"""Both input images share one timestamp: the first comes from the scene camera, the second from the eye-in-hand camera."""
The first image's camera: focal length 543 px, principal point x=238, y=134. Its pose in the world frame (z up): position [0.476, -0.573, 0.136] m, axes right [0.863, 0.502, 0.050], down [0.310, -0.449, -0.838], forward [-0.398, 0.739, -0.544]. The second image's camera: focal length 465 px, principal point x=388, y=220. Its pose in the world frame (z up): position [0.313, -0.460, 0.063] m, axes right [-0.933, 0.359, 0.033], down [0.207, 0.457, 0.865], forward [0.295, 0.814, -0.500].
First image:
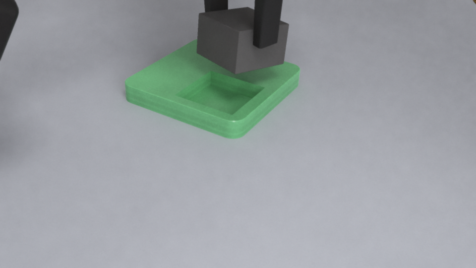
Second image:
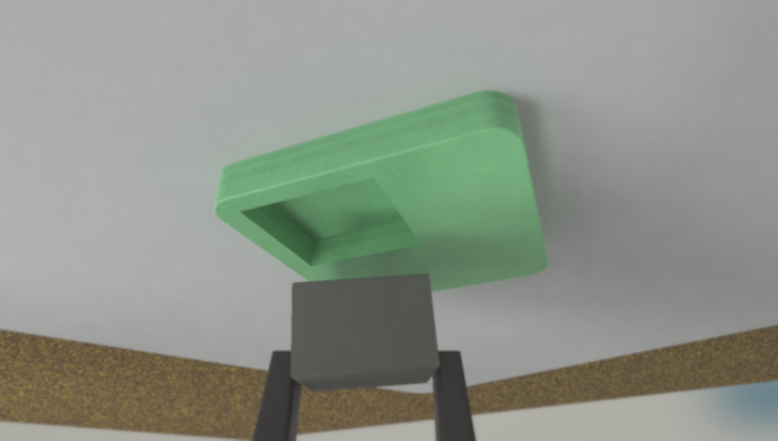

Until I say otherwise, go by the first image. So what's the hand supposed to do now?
Tilt the gripped workpiece's back end 2.4° left and 4.9° towards the camera, pivoting on its leading end. Roll it 21.1° counterclockwise, as seen from its back end. Shift the gripped workpiece 8.6 mm left and 14.1 mm towards the camera. Then push it straight in.
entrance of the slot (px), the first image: x=220, y=91
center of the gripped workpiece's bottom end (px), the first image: x=239, y=58
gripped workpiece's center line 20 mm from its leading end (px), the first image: x=243, y=19
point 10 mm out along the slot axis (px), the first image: x=221, y=72
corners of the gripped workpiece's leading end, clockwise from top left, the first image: x=196, y=53, x=243, y=44, x=283, y=64, x=235, y=74
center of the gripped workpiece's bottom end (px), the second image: x=363, y=296
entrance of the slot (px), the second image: x=337, y=229
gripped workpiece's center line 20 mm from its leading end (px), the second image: x=368, y=378
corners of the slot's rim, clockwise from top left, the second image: x=239, y=211, x=373, y=177, x=421, y=244, x=311, y=266
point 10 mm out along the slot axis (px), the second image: x=336, y=267
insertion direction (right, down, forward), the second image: [-0.03, -0.87, 0.50]
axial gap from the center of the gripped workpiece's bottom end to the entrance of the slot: 11.1 mm
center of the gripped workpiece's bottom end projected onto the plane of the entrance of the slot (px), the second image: x=363, y=256
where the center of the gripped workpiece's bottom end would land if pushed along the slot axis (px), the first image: x=238, y=78
